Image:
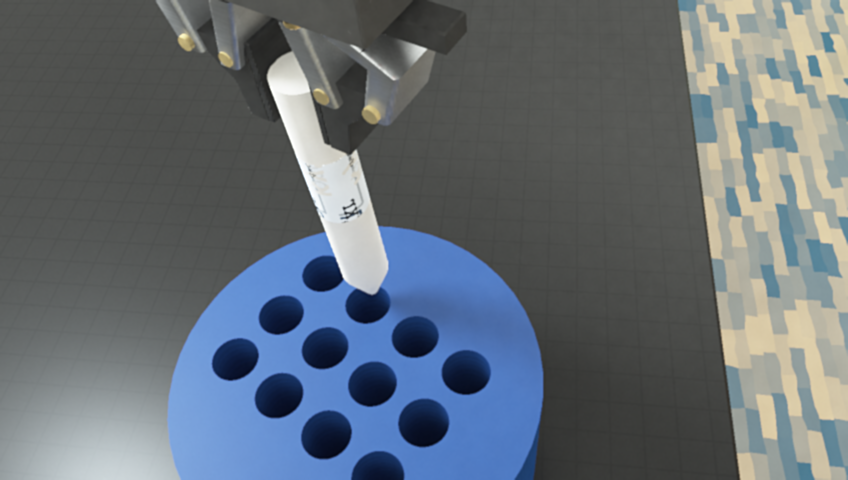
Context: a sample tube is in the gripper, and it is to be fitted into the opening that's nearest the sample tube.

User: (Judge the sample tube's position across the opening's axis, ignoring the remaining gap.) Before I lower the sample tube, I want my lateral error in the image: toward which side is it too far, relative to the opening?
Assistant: The right.
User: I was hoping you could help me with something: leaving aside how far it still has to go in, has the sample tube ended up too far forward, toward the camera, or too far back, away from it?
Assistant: back
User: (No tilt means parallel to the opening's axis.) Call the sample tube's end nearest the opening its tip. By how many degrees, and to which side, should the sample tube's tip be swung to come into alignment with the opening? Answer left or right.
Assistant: 2 degrees, left
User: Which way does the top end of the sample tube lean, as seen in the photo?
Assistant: Left
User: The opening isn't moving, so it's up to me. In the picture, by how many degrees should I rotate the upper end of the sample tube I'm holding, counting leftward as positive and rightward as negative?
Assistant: -2°
